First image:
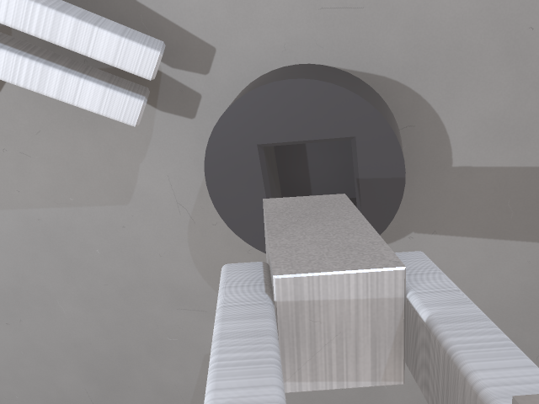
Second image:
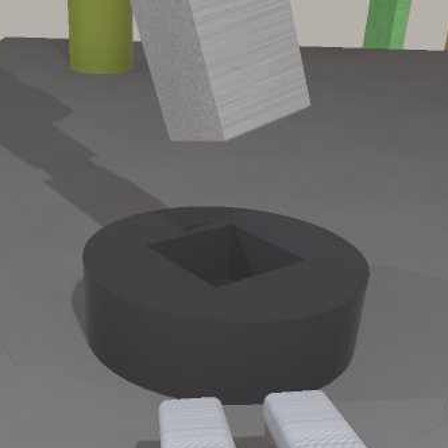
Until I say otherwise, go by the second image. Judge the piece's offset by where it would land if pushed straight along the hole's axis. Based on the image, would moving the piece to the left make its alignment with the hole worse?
No
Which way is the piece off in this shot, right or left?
It's off to the right.
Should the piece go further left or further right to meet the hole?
left
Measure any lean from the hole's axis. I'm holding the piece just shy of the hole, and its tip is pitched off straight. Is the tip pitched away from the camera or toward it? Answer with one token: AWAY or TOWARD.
TOWARD
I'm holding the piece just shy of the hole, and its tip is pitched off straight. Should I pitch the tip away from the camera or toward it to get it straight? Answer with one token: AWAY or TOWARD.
AWAY
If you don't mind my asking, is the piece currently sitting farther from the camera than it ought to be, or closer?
farther
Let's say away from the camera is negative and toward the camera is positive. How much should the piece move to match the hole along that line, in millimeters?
+2.6 mm
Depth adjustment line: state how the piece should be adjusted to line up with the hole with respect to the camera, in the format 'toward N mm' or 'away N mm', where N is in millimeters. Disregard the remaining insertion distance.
toward 2.6 mm
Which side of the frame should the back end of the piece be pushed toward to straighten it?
Right
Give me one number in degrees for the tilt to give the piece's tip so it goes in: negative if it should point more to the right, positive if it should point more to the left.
+19°
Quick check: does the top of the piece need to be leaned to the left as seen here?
No.
